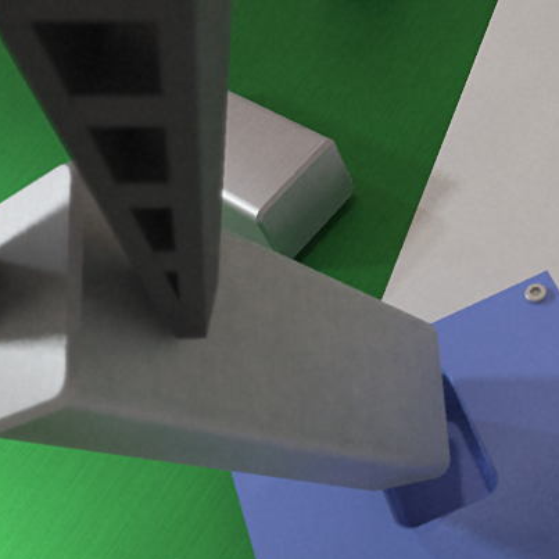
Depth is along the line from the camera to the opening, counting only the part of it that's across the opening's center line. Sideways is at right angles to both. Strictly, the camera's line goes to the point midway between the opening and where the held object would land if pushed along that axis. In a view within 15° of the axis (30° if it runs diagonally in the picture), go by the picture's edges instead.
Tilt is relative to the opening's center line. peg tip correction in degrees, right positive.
-25
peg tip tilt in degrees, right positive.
25
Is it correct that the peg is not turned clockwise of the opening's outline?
No
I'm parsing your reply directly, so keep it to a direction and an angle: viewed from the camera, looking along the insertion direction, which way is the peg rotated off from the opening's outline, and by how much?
clockwise 21°
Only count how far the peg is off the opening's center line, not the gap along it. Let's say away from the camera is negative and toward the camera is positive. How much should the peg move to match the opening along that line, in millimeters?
+4.5 mm
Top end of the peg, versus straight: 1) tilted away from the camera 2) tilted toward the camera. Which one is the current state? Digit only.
2
